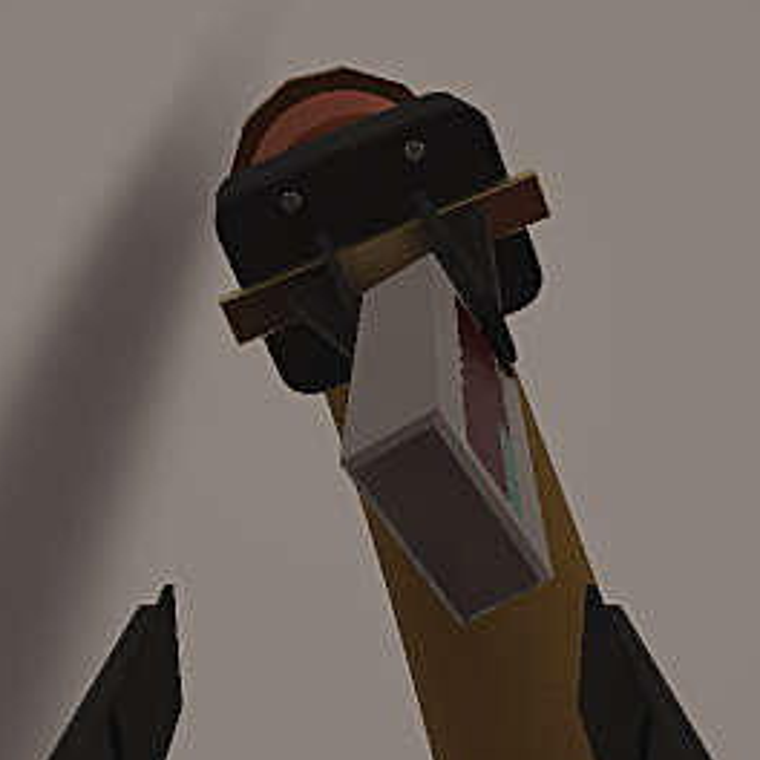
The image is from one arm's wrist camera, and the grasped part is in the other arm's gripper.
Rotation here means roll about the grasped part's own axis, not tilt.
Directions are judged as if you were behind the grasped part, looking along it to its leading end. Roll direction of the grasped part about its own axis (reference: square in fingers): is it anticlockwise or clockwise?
Clockwise
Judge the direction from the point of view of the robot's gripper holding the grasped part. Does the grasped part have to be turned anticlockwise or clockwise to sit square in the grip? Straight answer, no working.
Anticlockwise
